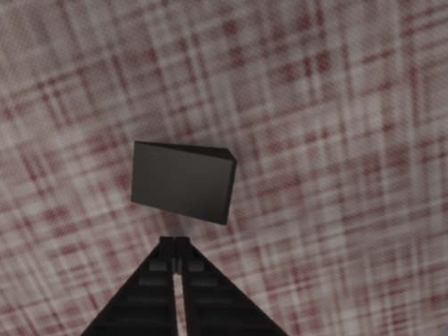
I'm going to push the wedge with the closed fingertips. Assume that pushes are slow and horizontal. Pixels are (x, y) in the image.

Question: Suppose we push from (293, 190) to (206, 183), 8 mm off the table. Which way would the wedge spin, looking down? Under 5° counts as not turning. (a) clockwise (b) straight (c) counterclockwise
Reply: b
